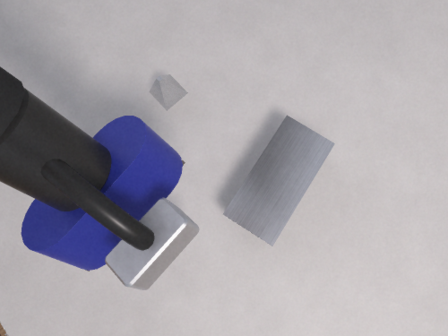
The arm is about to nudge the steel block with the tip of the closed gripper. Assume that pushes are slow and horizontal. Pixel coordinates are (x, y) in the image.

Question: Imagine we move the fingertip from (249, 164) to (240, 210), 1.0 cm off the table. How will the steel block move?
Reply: It slides, and turns counterclockwise by about 10° (seen from above).
